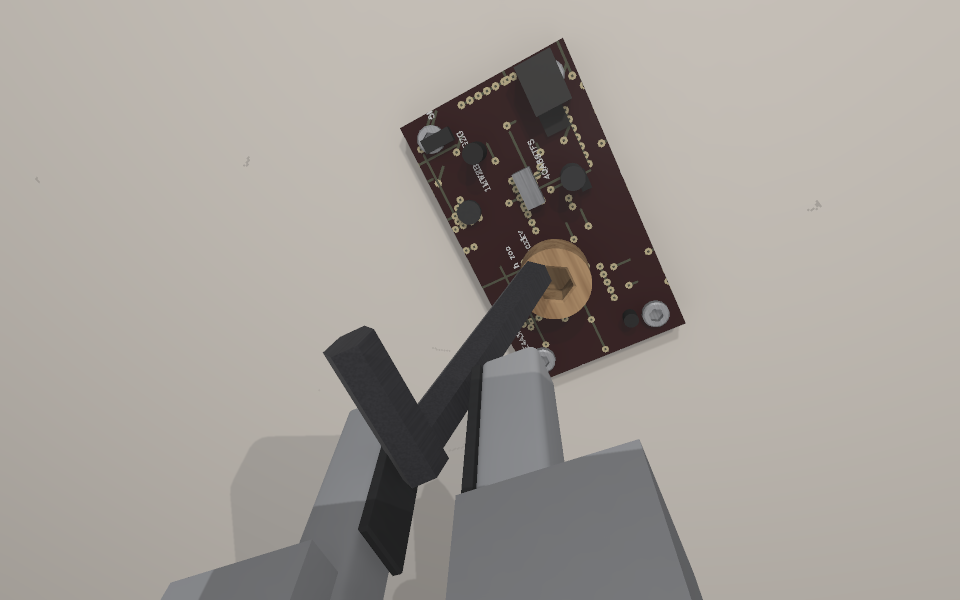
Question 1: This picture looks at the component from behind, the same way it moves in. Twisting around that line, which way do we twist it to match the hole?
Counterclockwise.
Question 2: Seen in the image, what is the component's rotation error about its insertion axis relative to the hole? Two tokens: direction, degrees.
clockwise 4
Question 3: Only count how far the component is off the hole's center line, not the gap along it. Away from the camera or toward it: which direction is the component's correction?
Away from the camera.
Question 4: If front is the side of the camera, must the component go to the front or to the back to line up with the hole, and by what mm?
To the back, 2.9 mm.
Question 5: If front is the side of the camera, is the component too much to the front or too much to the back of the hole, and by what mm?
Too much to the front, 2.9 mm.
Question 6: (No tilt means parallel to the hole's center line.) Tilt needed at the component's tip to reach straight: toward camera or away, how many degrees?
Away, 14°
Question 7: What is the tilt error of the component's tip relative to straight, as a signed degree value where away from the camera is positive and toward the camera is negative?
-14°
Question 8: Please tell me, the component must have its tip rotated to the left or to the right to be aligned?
To the left.
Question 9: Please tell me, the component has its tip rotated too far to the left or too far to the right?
Too far to the right.
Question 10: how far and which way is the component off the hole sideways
4.2 mm left
